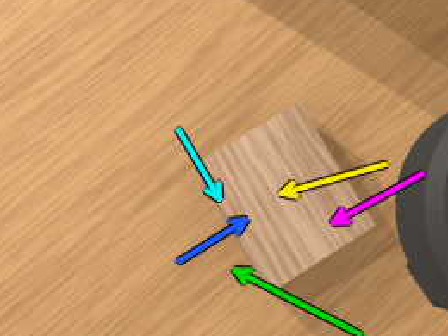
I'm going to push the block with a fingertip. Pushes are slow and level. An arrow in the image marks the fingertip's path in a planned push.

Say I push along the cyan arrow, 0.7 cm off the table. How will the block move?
It slides, and turns counterclockwise by about 30° (seen from above).
